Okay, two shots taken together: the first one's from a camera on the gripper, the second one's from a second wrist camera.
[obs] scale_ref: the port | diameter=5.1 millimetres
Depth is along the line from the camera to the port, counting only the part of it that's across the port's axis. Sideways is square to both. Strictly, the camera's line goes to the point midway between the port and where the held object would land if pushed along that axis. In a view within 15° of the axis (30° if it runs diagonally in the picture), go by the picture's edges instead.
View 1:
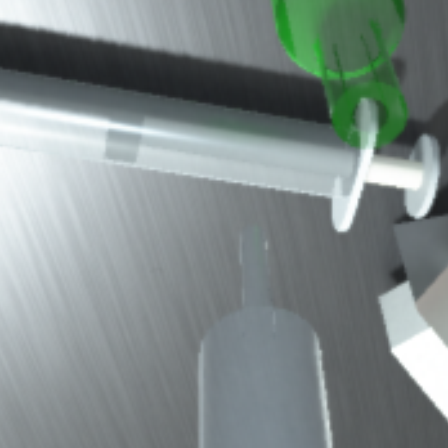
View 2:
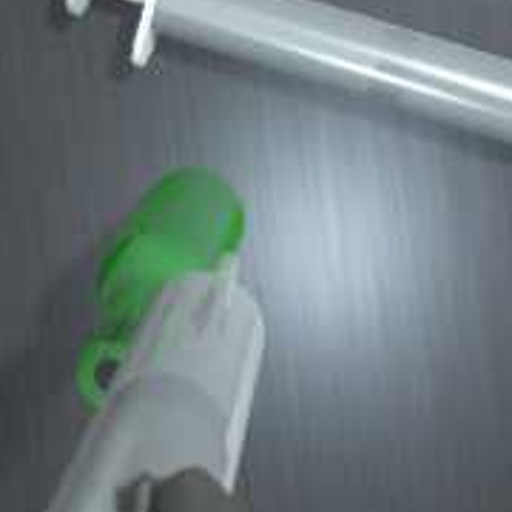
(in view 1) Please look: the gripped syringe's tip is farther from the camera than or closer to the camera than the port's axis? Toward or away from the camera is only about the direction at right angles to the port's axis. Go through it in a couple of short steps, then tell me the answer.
View 1: leading end at [253, 234], port at [370, 115]
View 2: leading end at [227, 264], port at [111, 376]
Let g be the gap along the axis, d the offset away from view 1's camera, and s the offset to the right in view 1
s ≈ -18.8 mm
In view 1 it looks 11.3 mm out along the axis: 0.5 g + 0.86 d + 0.11 s = 11.3
In view 2 it looks -20.5 mm out along the axis: 0.46 g - 0.74 d + 0.49 s = -20.5
Solving: g = 0.2 mm, d = 15.4 mm
So: Farther
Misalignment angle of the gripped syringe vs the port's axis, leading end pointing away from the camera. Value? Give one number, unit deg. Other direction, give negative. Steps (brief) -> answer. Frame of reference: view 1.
Leading end at [253, 234]
30 mm back along its center line: [262, 382]
If it were straight, that would be at [266, 377]
The difference has a component of 4.0 px farther from the camera
At about 6.3 px/mm, that's 4.0 / 6.3 = 0.6 mm
Its tail end leans asin(0.6 / 30) = 1° that way, so its leading end points closer to the camera
So: -1
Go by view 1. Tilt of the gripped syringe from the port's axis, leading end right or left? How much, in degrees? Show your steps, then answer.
Leading end at [253, 234]
30 mm back along its center line: [262, 382]
If it were straight, that would be at [266, 377]
The difference has a component of 5.6 px left
At about 8.46 px/mm, that's 5.6 / 8.46 = 0.7 mm
Its tail end leans asin(0.7 / 30) = 1° that way, so its leading end points right
So: 1 degree right
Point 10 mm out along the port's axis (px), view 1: [381, 153]
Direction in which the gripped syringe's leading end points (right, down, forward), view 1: [-0.14, -0.57, 0.81]
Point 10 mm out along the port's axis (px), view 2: [94, 408]
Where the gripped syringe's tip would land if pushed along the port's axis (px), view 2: [227, 263]
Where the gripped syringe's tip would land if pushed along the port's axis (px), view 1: [252, 233]
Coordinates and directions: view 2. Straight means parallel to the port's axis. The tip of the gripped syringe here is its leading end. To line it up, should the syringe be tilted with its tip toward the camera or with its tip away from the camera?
Tilt it 2° with its tip toward the camera.
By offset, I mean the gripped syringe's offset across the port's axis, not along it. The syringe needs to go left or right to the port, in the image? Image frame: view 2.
Left
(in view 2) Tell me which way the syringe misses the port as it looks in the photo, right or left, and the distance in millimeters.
Right, 8.3 millimeters
